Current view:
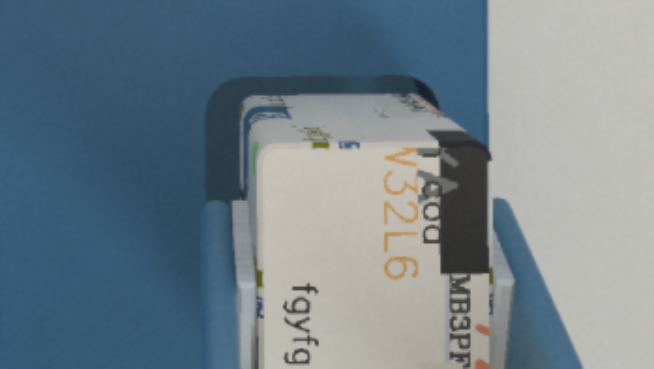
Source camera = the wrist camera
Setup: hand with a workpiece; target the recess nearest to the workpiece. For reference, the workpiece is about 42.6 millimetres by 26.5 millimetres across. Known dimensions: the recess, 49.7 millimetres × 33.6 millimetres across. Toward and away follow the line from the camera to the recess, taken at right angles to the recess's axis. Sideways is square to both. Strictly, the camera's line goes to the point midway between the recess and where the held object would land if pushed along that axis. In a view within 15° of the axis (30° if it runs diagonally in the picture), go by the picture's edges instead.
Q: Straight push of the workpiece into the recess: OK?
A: Yes. It's lined up and straight, so slide it straight in.

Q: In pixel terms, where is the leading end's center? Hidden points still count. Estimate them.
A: (333, 243)

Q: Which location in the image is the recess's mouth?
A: (323, 249)

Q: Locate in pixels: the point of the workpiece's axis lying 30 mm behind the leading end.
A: (366, 312)

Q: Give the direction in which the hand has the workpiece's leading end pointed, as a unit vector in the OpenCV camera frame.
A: [-0.02, -0.01, 1.00]

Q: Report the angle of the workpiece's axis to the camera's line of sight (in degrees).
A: 17°

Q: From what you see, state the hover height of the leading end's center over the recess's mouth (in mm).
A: 1 mm

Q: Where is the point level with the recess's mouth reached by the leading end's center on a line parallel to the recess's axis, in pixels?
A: (332, 241)

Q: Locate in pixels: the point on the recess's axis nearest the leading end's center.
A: (324, 251)
